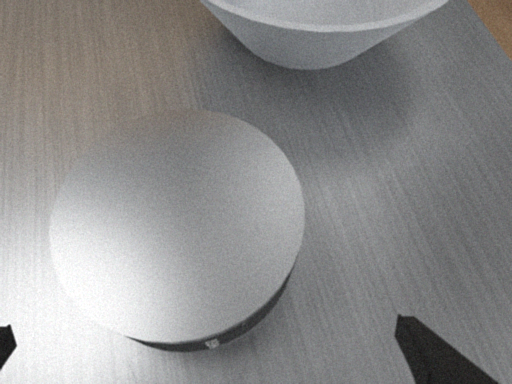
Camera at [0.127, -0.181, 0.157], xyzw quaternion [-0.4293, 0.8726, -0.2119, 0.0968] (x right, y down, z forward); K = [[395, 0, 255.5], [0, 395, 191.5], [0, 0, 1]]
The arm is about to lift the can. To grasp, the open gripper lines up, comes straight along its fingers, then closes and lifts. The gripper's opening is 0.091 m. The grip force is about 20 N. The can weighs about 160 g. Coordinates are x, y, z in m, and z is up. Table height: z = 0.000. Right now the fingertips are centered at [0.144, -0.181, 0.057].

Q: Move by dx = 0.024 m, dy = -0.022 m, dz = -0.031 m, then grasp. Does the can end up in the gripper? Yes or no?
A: No

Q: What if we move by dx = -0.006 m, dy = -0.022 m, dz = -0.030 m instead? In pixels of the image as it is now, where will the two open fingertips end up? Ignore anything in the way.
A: [141, 317] and [425, 310]
